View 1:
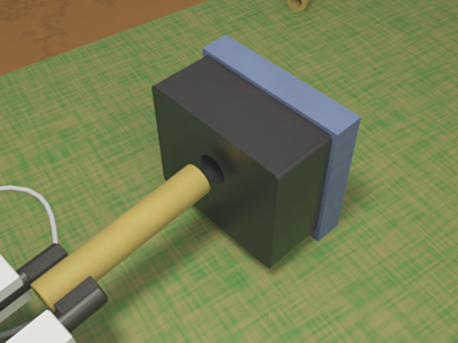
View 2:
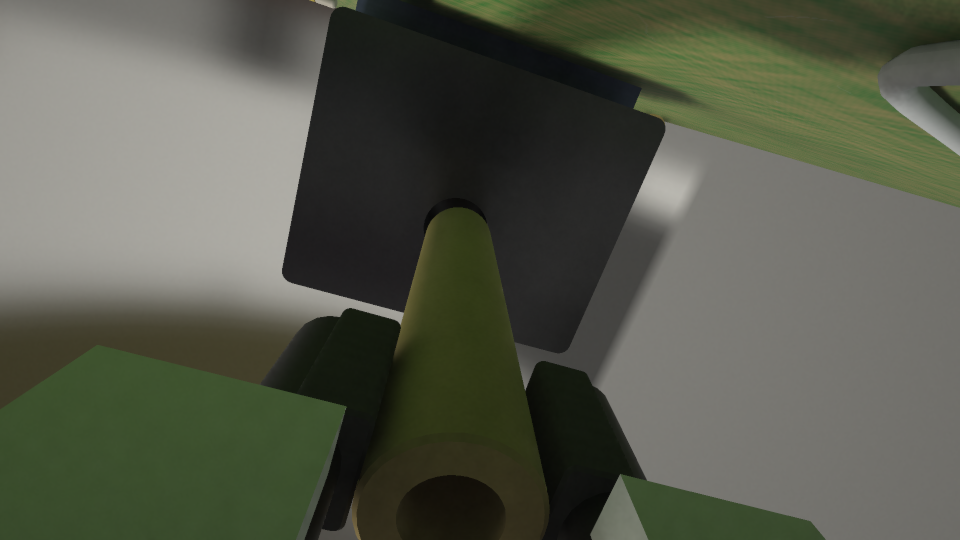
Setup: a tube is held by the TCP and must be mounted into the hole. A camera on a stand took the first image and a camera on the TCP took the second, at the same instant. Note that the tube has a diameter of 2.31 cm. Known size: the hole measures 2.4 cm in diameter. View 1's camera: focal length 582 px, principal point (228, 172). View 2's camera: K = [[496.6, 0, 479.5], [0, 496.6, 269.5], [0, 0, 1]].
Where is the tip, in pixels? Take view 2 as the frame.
(458, 239)

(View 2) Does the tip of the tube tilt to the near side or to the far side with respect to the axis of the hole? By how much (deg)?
Far side, 4 degrees

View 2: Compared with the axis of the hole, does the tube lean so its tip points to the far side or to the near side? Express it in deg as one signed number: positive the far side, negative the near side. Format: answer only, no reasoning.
4

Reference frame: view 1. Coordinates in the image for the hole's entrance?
(212, 169)

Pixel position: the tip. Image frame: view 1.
(198, 178)

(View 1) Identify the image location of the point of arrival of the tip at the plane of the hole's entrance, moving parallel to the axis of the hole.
(211, 169)

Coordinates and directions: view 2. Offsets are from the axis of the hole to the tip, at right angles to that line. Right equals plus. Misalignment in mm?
1.0 mm

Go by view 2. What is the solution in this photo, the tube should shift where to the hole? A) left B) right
A

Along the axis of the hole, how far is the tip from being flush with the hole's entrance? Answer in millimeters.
12.1 mm

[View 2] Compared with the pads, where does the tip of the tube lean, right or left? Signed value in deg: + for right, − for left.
0

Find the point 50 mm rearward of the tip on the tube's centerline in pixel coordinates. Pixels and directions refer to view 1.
(140, 223)

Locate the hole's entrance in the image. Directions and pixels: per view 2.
(455, 229)

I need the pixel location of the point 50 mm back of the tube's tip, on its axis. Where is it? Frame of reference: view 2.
(457, 290)

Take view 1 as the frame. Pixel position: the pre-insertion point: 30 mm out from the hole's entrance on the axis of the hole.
(178, 193)

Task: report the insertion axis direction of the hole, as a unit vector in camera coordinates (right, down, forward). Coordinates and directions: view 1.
[0.73, -0.51, 0.46]

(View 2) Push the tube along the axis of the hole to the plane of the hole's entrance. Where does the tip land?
(458, 229)

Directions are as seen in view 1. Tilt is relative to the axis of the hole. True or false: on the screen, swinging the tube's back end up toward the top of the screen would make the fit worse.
False

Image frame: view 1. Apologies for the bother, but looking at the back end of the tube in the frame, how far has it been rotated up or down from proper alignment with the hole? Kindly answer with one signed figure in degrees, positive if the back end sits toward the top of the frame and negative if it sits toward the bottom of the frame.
-3°

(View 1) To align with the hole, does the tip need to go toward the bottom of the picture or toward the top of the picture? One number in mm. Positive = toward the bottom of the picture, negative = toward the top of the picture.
0.6

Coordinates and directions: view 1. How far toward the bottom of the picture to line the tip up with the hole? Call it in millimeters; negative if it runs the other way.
0.6
